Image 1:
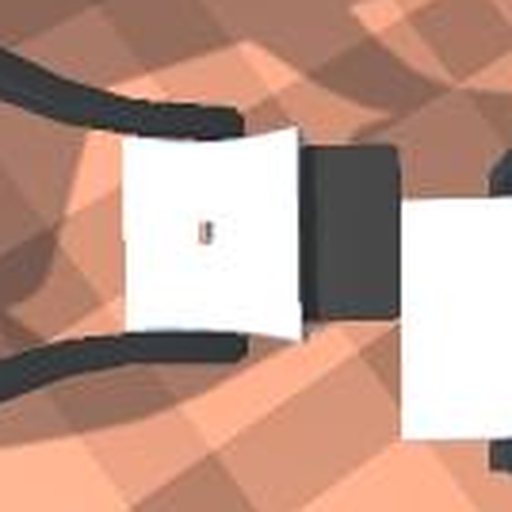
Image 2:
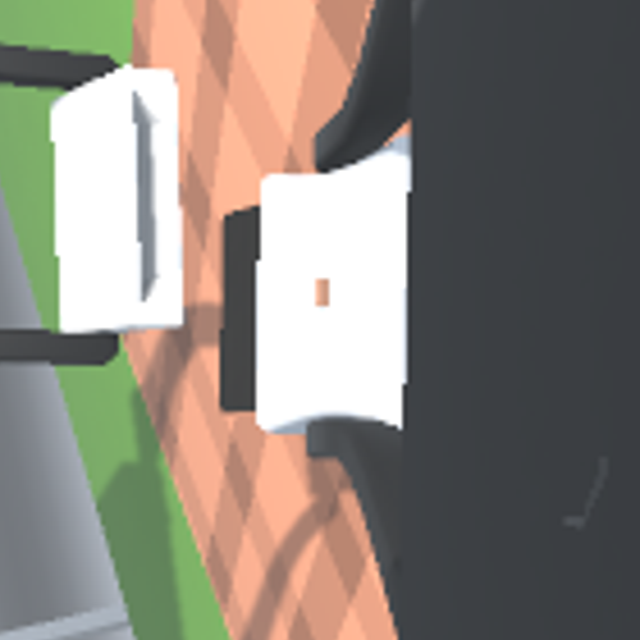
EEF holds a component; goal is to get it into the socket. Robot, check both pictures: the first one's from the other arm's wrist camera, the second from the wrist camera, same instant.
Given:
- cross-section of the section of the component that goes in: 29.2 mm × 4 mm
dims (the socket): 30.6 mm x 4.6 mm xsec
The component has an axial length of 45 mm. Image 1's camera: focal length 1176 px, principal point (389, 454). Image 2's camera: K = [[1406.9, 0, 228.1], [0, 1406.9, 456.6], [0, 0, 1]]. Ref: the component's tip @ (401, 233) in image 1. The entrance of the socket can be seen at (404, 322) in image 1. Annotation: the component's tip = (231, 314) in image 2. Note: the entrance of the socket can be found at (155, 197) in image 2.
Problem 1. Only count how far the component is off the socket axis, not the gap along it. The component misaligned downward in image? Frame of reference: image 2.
Yes
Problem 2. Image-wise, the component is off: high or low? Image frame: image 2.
Low
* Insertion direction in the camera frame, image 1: [1.00, -0.01, -0.10]
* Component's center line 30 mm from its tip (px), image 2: (351, 296)
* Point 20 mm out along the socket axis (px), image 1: (277, 325)
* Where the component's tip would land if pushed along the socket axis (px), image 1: (409, 233)
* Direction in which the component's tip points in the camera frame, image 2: [-0.51, -0.01, 0.86]
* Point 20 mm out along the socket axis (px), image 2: (229, 175)
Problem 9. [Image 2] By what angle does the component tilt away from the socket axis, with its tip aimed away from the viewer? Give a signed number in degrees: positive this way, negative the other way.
1
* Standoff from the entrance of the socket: 1.4 mm
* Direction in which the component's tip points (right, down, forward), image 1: [1.00, -0.02, -0.07]
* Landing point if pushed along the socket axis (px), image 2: (226, 315)
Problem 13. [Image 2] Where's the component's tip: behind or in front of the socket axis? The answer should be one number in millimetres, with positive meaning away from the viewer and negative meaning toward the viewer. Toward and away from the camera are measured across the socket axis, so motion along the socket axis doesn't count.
7.9
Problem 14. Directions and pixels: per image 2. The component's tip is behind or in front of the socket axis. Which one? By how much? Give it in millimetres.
Behind, 7.9 mm
